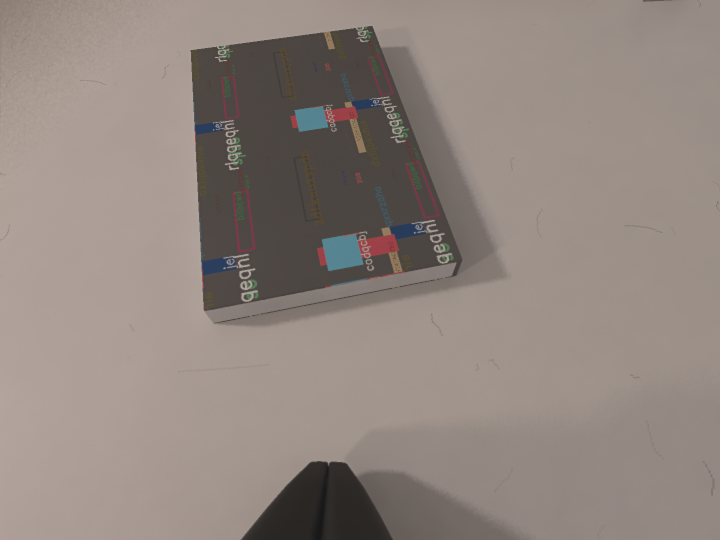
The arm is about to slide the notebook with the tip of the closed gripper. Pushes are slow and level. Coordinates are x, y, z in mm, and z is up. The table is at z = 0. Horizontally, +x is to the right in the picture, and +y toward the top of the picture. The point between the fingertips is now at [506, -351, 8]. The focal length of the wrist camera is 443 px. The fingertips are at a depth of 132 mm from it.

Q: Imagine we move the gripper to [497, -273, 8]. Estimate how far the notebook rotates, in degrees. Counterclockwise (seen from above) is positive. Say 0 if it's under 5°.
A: 0
